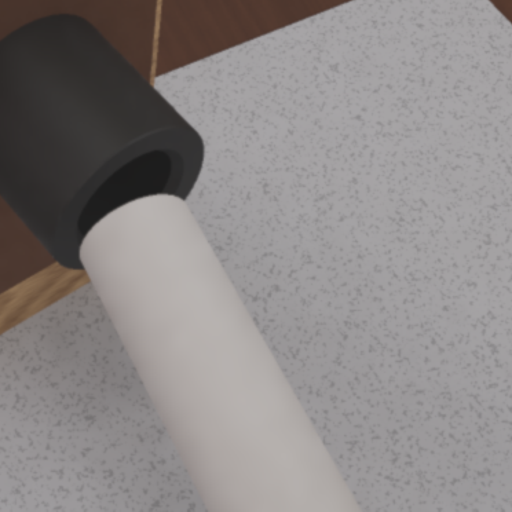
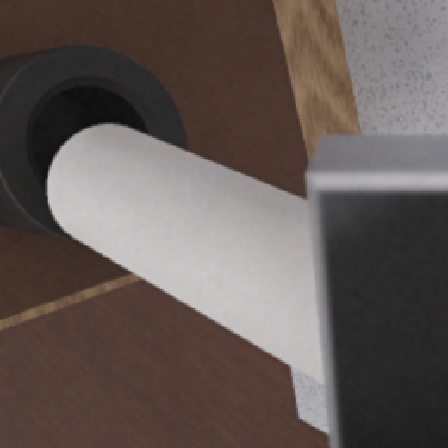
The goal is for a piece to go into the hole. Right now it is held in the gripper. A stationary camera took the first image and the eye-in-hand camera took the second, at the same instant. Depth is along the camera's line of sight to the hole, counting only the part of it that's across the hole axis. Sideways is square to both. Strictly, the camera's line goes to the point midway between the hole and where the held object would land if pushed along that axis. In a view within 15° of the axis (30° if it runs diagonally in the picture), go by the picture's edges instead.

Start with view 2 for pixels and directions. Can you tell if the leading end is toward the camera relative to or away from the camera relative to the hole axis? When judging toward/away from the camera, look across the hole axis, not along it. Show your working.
View 2: leading end at [108, 186], hole at [98, 147]
View 1: leading end at [134, 234], hole at [130, 200]
Let g be the gap along the axis, d the offset away from view 2's camera, and s the offset downward in view 2
s ≈ 7.2 mm
In view 2 it looks 1.4 mm out along the axis: 0.39 g + 0.92 d - 0.05 s = 1.4
In view 1 it looks 5.3 mm out along the axis: 0.89 g + 0.33 d - 0.31 s = 5.3
Solving: g = 9.2 mm, d = -2.0 mm
So: Toward
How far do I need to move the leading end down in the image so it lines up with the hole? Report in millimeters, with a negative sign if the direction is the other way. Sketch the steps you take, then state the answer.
Leading end at [108, 186], hole at [98, 147]
Gap along the axis ≈ 9.3 mm
Pushed straight in, it lands at [88, 184]
Its miss has a component of 37.2 px down in the image
Scale that way ≈ 5.16 px/mm
Offset = 37.2 / 5.16 = 7.2 mm
So: -7.2
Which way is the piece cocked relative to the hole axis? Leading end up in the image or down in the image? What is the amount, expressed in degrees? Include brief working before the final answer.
Leading end at [108, 186]
50 mm back along its center line: [270, 266]
If it were straight, that would be at [252, 199]
The difference has a component of 66.8 px down in the image
At about 6.57 px/mm, that's 66.8 / 6.57 = 10.2 mm
Its rear end leans asin(10.2 / 50) = 12° that way, so its leading end points up in the image
So: Up, 12°
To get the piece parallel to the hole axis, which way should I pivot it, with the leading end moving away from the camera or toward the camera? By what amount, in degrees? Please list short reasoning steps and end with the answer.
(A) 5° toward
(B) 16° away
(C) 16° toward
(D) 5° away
Leading end at [108, 186]
50 mm back along its center line: [270, 266]
If it were straight, that would be at [252, 199]
The difference has a component of 23.4 px away from the camera
At about 5.65 px/mm, that's 23.4 / 5.65 = 4.1 mm
Its rear end leans asin(4.1 / 50) = 5° that way, so its leading end points toward the camera
So: D
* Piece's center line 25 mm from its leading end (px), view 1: [190, 337]
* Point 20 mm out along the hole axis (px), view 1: [192, 268]
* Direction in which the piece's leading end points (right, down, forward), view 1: [-0.39, -0.75, 0.54]
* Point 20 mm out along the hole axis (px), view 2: [145, 148]
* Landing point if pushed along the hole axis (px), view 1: [106, 202]
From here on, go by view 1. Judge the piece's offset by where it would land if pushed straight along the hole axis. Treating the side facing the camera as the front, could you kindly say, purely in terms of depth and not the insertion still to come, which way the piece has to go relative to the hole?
Toward the back
